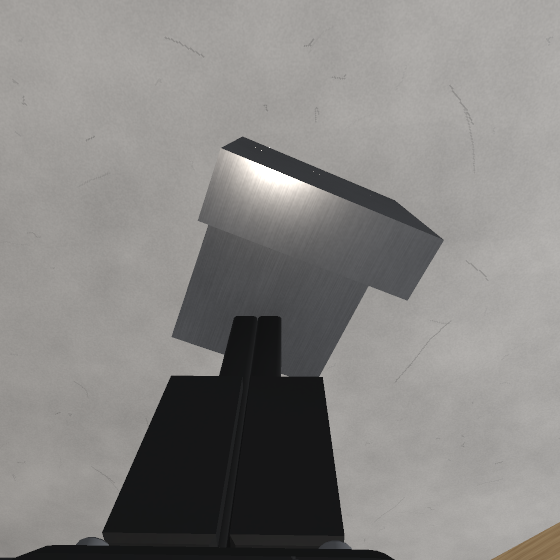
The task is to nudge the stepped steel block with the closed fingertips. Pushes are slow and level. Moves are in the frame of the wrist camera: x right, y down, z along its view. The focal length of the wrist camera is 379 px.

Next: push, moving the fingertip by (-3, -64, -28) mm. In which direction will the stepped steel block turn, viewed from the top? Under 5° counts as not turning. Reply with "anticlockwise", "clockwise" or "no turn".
clockwise

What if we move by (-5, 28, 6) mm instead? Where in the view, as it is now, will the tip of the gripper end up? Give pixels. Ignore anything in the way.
(244, 405)

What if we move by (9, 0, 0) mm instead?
(281, 331)
